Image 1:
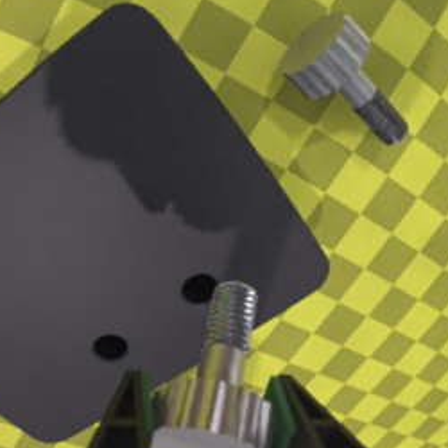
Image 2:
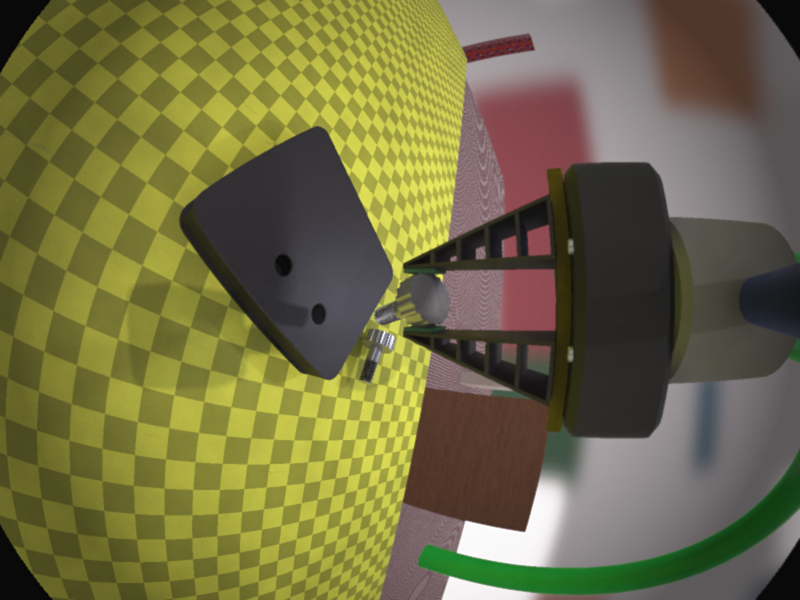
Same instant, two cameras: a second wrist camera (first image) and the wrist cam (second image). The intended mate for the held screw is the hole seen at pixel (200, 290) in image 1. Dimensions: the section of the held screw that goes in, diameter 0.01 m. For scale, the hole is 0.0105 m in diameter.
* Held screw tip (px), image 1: [235, 294]
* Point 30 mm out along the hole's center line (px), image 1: [217, 361]
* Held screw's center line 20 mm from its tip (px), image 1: [221, 371]
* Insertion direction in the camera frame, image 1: [-0.06, -0.56, 0.83]
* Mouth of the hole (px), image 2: [319, 314]
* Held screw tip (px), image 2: [381, 316]
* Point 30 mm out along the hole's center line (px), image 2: [363, 316]
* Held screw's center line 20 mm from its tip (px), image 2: [405, 307]
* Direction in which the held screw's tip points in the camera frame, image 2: [-0.62, 0.26, 0.74]
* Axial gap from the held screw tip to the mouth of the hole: 28 mm
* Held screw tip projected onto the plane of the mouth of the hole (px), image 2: [342, 314]
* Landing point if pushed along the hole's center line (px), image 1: [215, 235]

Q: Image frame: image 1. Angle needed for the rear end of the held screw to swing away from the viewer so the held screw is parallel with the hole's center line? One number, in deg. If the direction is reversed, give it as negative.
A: -13

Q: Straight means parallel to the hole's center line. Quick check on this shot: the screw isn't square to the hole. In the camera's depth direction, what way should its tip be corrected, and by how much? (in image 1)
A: Away from the camera, 13°

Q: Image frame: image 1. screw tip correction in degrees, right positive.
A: -22

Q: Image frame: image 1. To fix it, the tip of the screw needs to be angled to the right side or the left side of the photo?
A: It needs to be angled to the left side.

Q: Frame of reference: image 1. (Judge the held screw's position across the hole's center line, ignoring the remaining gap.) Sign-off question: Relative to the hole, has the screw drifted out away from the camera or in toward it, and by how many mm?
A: In toward the camera, 16 mm

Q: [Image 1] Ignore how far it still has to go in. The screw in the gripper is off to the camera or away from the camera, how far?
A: To the camera, 16 mm.

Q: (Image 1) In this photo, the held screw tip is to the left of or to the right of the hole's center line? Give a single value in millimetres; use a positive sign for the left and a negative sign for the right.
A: -8

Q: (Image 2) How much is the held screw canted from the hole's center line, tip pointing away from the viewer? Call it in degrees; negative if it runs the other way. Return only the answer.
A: 21

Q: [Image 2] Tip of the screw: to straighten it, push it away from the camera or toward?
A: Toward
